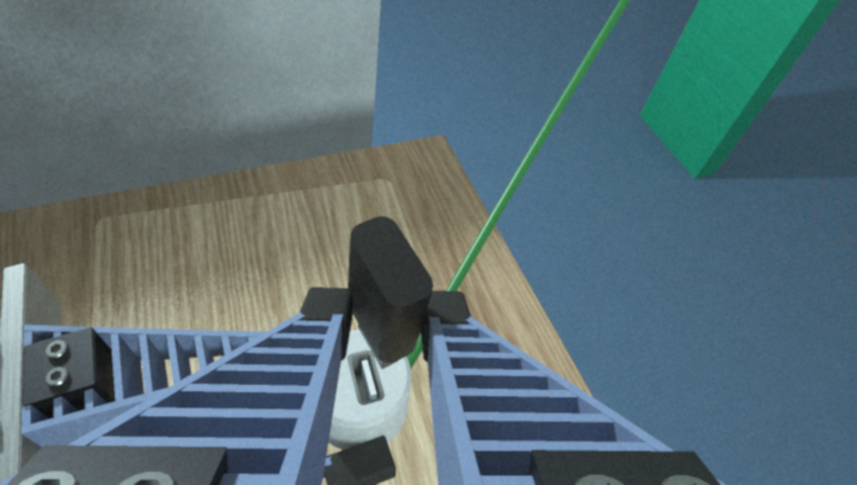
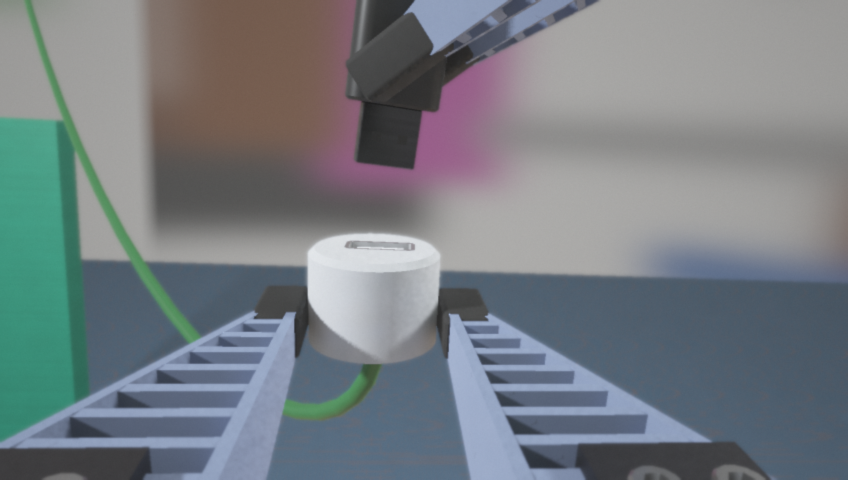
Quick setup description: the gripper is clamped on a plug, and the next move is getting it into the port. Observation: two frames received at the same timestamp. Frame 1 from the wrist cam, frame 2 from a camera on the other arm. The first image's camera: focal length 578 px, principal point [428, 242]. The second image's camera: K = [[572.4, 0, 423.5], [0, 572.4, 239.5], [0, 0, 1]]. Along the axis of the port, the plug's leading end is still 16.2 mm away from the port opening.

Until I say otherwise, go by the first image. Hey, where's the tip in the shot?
[377, 343]
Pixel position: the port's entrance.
[365, 376]
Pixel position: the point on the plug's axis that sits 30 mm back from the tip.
[387, 283]
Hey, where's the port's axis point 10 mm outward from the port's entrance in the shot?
[365, 358]
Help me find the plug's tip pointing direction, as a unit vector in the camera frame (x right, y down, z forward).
[-0.13, 0.53, 0.84]
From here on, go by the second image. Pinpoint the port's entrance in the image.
[380, 245]
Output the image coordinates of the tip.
[383, 165]
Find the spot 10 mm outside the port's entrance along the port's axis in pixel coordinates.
[381, 197]
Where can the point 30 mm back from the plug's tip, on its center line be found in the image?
[404, 11]
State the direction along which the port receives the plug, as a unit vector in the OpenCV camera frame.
[-0.04, 0.97, 0.23]
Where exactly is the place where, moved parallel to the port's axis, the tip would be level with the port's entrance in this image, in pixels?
[381, 242]
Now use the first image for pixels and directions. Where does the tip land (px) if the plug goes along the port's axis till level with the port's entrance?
[377, 373]
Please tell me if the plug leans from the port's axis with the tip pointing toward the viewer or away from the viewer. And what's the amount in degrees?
away, 6°
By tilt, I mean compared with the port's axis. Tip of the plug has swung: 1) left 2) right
1
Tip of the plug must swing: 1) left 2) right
2
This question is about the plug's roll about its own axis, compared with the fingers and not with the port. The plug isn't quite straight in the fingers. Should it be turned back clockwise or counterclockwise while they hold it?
It should be turned back clockwise, 30 degrees.
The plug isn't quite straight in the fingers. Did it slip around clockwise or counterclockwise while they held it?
It slipped around counterclockwise, 30 degrees.
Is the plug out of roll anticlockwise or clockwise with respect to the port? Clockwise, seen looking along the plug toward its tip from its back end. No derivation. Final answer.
anticlockwise
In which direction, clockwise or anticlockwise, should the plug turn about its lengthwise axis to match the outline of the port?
clockwise
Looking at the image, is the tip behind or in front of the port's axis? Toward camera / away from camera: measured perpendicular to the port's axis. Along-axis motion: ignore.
behind
